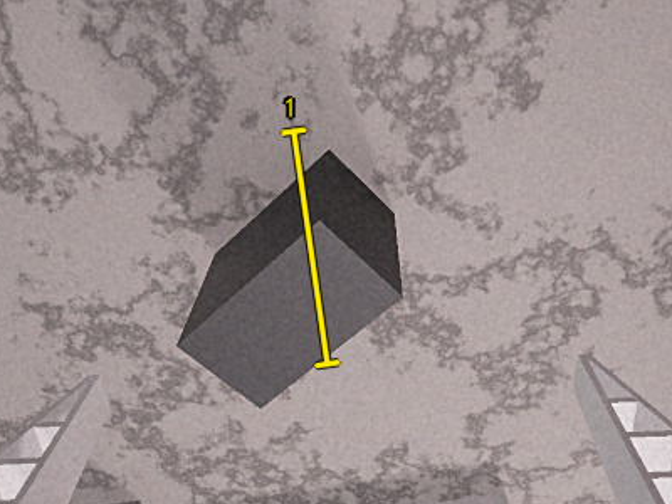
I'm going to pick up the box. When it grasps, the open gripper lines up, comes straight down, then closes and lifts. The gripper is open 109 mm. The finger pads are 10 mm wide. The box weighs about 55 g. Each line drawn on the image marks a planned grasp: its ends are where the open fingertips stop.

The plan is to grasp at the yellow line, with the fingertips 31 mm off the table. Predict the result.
It's held firmly, and lifts cleanly.
